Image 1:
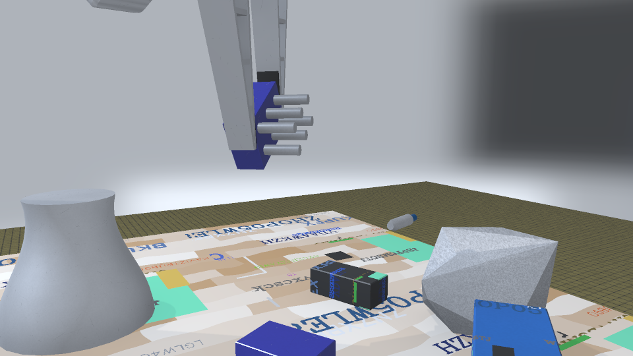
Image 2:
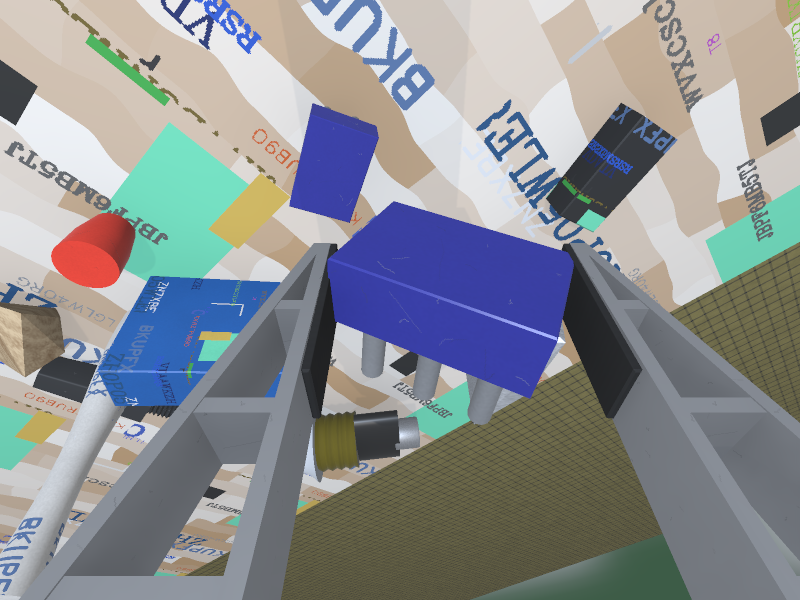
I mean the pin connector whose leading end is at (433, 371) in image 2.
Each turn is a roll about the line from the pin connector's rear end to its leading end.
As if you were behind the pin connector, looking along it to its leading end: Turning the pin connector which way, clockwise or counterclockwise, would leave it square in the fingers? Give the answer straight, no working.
Counterclockwise
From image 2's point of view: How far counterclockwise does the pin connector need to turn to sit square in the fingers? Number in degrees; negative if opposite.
24.5
